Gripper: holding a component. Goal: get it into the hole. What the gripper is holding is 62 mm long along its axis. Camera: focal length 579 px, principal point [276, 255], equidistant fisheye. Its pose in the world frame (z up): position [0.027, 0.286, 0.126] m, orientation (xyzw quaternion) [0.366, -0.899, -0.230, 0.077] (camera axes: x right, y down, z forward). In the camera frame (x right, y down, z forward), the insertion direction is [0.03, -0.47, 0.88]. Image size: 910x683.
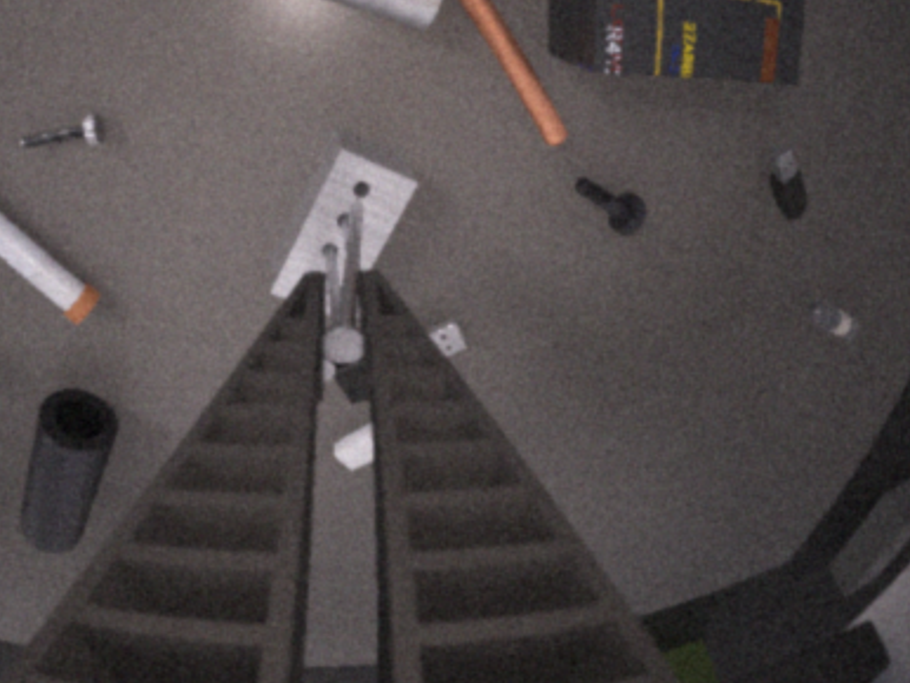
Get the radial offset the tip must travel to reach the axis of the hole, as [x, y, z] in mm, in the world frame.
[-1.9, -0.9, 0.0]
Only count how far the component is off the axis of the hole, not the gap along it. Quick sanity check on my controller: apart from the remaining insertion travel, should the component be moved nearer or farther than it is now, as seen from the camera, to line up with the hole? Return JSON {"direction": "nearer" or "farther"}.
{"direction": "farther"}
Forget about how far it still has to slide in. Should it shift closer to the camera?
No
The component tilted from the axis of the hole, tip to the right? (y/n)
yes
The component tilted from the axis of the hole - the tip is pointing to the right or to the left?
right
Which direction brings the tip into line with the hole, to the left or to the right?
right
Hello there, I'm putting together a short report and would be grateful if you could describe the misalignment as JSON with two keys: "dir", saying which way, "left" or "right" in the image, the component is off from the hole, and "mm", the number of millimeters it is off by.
{"dir": "left", "mm": 1.7}
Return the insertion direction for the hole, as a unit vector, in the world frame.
[0.00, 0.00, -1.00]
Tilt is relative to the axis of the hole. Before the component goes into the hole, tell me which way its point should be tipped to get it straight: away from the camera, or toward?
Toward
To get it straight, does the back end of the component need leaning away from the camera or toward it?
Away from the camera
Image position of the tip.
[357, 198]
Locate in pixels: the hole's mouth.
[361, 189]
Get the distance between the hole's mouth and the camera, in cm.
15.4 cm
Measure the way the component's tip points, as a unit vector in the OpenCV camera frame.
[0.16, -0.45, 0.88]
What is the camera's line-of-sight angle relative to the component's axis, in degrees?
21°
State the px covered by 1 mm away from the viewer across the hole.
3.5
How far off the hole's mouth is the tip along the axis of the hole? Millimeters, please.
8.1 mm
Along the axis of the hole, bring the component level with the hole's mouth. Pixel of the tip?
[354, 187]
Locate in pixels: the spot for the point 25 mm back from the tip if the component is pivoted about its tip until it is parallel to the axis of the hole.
[369, 243]
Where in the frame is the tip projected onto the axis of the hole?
[365, 201]
